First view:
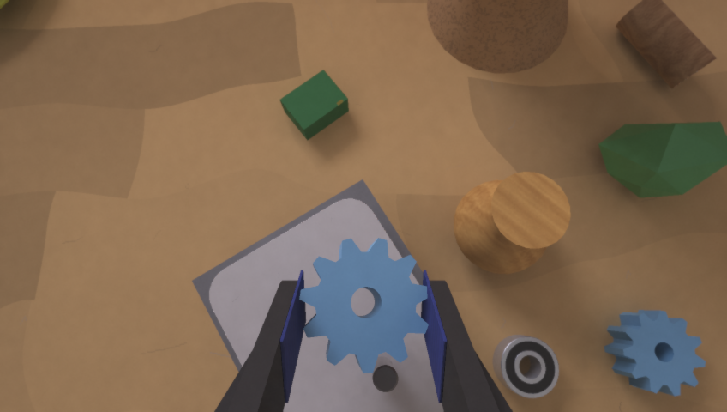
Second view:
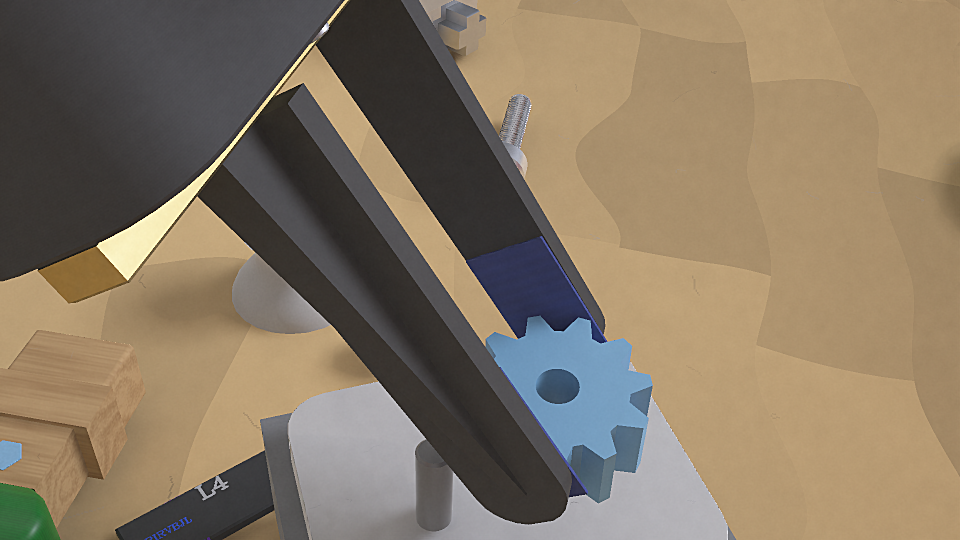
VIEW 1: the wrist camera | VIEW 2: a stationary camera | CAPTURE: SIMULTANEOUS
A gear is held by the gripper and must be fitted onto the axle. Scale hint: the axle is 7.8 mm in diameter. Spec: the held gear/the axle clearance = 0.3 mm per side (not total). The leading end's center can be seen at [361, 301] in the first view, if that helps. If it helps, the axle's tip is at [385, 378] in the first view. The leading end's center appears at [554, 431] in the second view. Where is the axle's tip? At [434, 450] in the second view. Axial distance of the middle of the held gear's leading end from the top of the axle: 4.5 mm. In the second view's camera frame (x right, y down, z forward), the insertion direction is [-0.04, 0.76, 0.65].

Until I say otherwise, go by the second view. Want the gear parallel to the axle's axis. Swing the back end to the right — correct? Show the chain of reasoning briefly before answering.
Leading end at [554, 431]
10 mm back along its center line: [556, 401]
If it were straight, that would be at [558, 397]
The difference has a component of 2.0 px to the left
At about 5.2 px/mm, that's 2.0 / 5.2 = 0.4 mm
Its back end leans asin(0.4 / 10) = 2° that way, so its leading end points to the right
Answer: Yes
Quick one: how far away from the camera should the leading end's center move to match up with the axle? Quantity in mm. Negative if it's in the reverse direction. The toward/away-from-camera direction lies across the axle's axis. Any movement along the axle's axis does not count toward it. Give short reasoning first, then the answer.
Leading end at [554, 431], axle at [434, 450]
Gap along the axis ≈ 4.5 mm
Pushed straight on, it lands at [552, 446]
Its miss has a component of 13.1 px further from the camera
Scale that way ≈ 3.89 px/mm
Offset = 13.1 / 3.89 = 3.4 mm
Answer: -3.4
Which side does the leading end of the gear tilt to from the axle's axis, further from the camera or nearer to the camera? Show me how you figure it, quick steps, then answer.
Leading end at [554, 431]
10 mm back along its center line: [556, 401]
If it were straight, that would be at [558, 397]
The difference has a component of 3.7 px nearer to the camera
At about 3.87 px/mm, that's 3.7 / 3.87 = 1.0 mm
Its back end leans asin(1.0 / 10) = 6° that way, so its leading end points further from the camera
Answer: Further
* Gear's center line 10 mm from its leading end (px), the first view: [364, 302]
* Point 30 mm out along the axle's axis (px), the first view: [392, 401]
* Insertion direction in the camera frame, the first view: [0.00, 0.23, 0.97]
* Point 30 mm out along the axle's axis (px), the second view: [435, 344]
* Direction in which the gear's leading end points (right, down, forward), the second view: [0.01, 0.69, 0.72]
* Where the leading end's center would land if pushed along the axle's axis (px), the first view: [361, 301]
